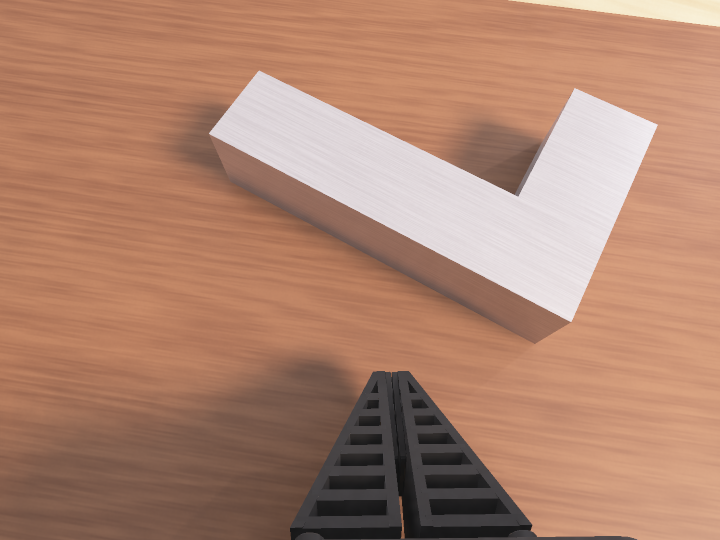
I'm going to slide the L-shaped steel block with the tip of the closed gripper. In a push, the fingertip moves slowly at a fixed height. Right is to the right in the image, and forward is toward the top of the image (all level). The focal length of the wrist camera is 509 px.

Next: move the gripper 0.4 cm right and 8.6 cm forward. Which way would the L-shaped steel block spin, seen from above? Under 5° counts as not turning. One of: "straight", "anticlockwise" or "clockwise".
clockwise
